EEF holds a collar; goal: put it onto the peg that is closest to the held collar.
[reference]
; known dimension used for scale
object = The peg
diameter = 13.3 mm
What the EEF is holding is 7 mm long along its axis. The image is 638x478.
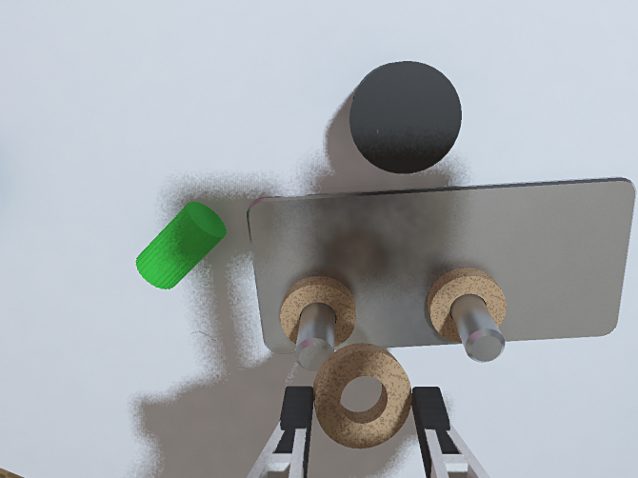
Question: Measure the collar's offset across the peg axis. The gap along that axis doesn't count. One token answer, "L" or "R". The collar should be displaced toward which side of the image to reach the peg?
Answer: L
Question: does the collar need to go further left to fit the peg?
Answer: yes
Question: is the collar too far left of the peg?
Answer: no
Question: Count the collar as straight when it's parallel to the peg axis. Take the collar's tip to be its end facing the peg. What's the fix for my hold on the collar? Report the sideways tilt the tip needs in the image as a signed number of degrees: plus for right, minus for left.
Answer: 9°
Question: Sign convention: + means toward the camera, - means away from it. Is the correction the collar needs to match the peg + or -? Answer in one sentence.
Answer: The correction is +.
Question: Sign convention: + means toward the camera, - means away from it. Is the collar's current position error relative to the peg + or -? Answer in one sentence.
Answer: The error is -.
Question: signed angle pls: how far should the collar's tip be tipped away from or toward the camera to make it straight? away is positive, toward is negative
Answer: -17°
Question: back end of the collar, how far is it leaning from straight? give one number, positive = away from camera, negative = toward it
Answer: -17°
